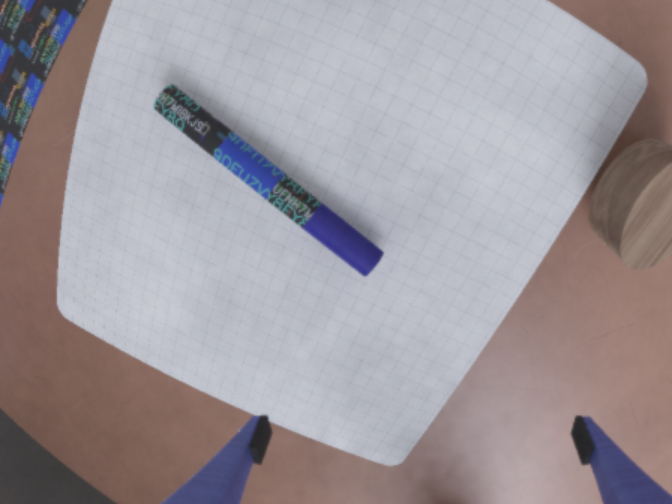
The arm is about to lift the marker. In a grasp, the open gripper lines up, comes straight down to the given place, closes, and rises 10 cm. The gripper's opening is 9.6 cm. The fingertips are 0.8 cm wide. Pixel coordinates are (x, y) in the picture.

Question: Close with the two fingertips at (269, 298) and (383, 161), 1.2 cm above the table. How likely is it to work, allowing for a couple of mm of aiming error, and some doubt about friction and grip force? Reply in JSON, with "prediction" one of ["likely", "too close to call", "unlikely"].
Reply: {"prediction": "too close to call"}
